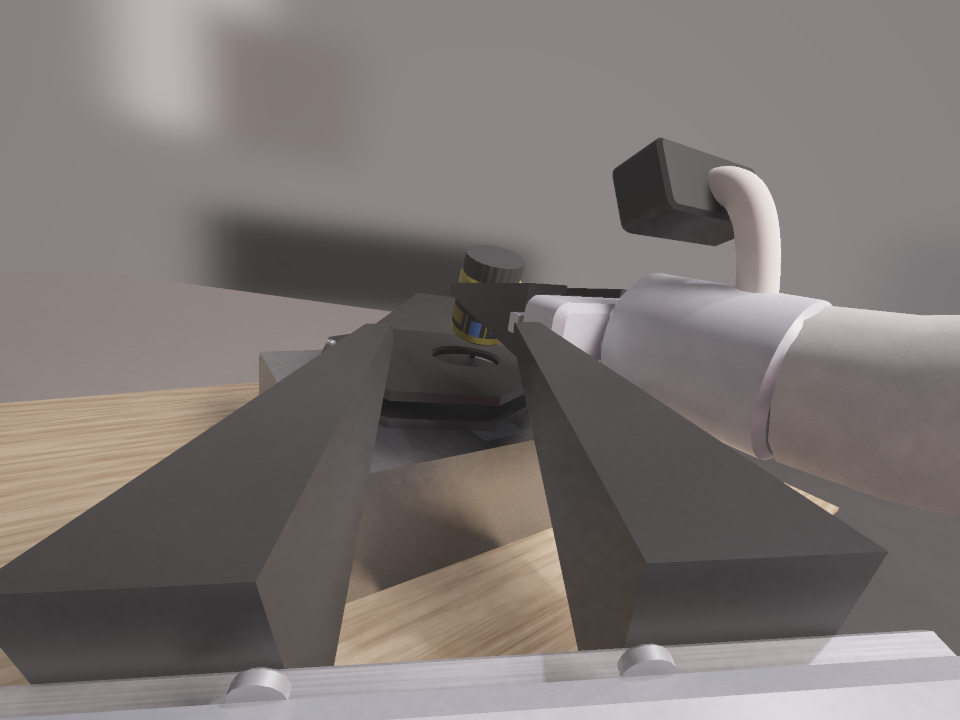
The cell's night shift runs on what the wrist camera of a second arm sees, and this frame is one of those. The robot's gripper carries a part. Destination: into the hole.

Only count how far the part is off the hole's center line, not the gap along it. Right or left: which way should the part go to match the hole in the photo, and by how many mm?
Left, 6.7 mm
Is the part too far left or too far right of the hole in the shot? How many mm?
Right, 6.7 mm
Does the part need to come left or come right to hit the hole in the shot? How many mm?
Left, 6.7 mm
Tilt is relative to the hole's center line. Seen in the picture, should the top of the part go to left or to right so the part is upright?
left
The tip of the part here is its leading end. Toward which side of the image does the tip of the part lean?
Left
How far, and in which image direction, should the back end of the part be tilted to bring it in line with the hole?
4° to the left
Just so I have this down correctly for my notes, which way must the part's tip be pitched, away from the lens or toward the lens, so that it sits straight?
Toward
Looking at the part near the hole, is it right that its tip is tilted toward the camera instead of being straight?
No
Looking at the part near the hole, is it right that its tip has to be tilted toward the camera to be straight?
Yes
